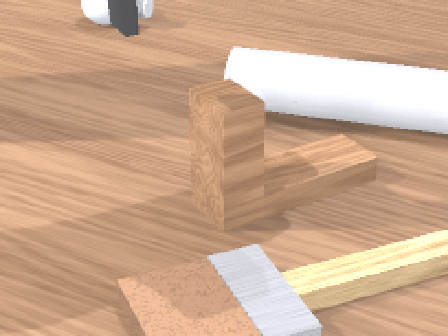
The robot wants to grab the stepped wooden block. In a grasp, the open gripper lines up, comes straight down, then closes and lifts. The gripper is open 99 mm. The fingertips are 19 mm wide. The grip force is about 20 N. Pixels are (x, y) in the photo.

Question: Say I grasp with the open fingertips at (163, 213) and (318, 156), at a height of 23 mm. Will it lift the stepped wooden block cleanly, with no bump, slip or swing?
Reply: Yes.
